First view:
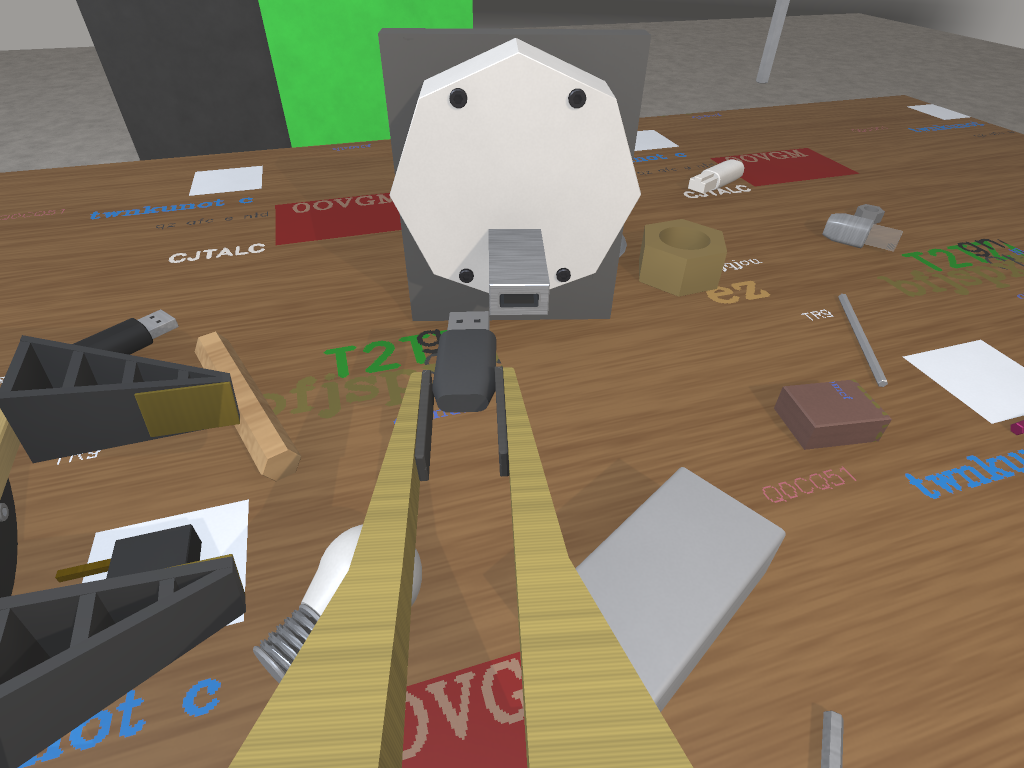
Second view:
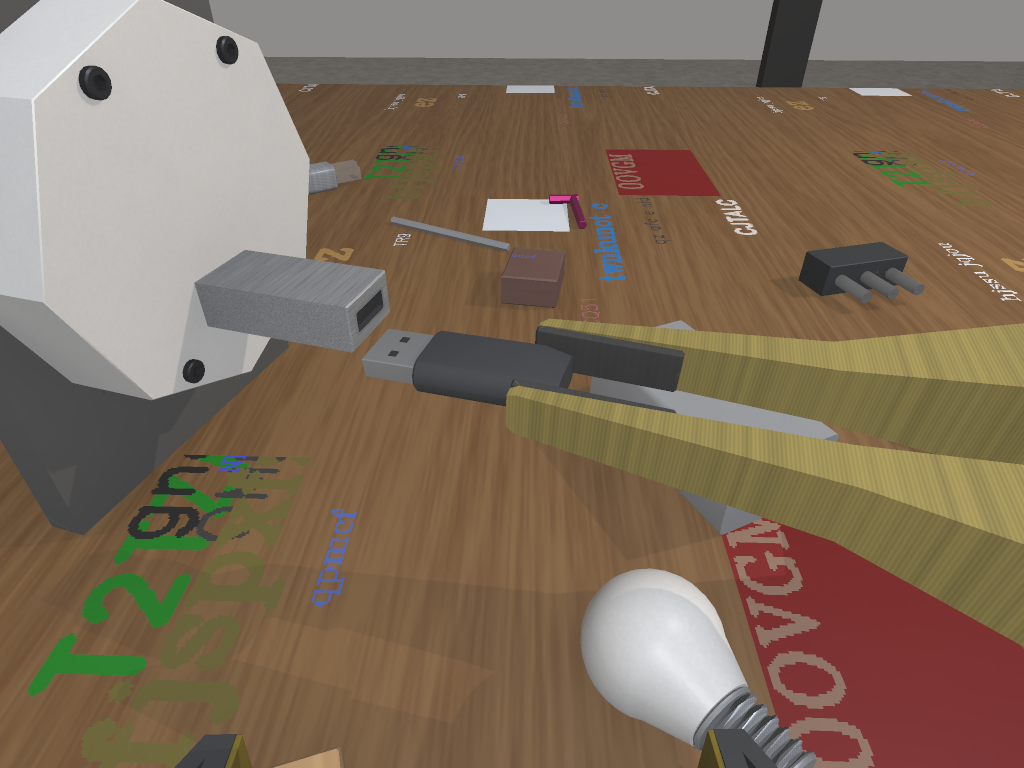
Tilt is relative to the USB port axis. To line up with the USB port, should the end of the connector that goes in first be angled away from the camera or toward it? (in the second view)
toward

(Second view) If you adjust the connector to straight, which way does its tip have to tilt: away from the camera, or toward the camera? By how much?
Toward the camera, 2.3 degrees

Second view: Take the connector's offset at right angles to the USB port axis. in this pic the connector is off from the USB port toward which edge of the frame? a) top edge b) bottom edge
b

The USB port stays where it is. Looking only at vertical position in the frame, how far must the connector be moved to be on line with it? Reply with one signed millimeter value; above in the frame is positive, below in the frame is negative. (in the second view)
+8.8 mm

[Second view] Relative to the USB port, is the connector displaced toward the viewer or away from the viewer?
Toward the viewer
